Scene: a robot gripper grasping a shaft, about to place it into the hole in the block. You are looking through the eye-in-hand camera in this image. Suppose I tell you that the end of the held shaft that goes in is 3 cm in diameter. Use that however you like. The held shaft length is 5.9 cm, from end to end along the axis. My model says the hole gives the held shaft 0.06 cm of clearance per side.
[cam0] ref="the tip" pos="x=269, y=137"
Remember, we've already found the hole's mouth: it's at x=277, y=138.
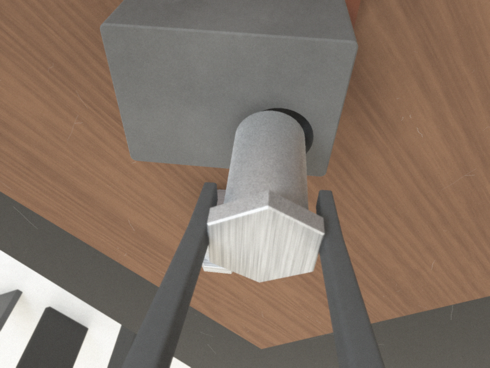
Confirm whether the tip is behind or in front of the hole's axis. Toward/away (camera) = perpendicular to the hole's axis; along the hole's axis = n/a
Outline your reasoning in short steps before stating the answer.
Tip at x=269, y=137, hole at x=277, y=138
Gap along the axis ≈ 3.0 mm
Pushed straight in, it lands at x=270, y=133
Its miss has a component of 4.4 px toward the viewer
Scale that way ≈ 1.82 px/mm
Offset = 4.4 / 1.82 = 2.4 mm
Answer: In front
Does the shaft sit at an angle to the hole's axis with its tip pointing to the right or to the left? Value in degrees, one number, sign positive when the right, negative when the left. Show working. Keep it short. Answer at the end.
Tip at x=269, y=137
50 mm back along its center line: x=264, y=227
If it were straight, that would be at x=263, y=227
The difference has a component of 0.9 px to the right
At about 2.95 px/mm, that's 0.9 / 2.95 = 0.3 mm
Its tail end leans asin(0.3 / 50) = 0° that way
Answer: 0
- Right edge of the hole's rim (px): x=313, y=139
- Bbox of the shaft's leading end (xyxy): [240, 112, 300, 160]
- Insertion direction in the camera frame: [0.09, -0.70, 0.71]
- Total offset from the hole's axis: 4.3 mm
